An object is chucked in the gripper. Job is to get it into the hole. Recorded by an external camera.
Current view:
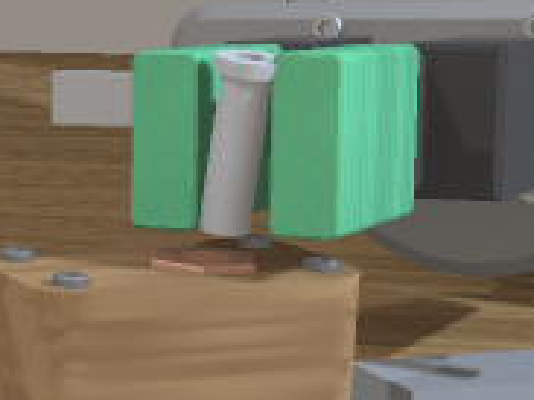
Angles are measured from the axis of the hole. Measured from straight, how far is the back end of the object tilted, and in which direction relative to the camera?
7°, toward the camera
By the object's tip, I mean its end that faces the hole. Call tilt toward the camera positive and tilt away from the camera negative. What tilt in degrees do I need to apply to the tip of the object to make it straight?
+7°
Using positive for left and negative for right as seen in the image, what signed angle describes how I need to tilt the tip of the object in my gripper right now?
-5°
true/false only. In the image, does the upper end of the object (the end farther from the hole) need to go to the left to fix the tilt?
true
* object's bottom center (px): (224, 228)
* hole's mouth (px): (202, 256)
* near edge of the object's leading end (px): (223, 236)
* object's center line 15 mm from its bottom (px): (240, 119)
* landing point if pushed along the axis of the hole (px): (222, 260)
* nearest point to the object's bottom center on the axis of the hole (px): (204, 225)
